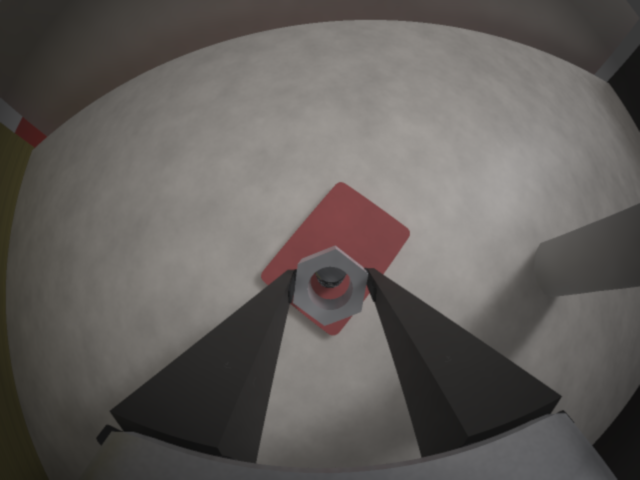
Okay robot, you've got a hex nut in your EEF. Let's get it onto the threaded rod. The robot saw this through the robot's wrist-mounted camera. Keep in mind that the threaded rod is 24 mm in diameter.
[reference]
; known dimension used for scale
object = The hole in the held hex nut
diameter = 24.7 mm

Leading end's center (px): (330, 280)
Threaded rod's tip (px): (331, 265)
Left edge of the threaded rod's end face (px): (315, 266)
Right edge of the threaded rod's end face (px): (347, 265)
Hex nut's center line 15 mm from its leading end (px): (330, 286)
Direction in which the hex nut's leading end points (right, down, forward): [0.03, -0.07, 1.00]
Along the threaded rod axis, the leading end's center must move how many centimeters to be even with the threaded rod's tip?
Unclear when looking along the axis: probably 0.00 to 1.70 cm. A side view would help.
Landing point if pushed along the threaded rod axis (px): (329, 281)
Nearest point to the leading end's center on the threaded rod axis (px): (331, 263)
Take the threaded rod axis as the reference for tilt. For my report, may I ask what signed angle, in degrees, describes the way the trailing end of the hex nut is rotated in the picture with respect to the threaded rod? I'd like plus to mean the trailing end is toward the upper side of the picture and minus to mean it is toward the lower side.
-19°
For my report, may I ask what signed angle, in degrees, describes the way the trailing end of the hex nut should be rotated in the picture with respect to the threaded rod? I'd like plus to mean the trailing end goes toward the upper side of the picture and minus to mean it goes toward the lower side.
+19°
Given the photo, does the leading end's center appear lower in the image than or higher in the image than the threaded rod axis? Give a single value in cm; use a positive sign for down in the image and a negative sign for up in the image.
1.06
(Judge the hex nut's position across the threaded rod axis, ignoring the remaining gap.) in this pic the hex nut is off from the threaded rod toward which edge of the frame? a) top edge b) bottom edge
b
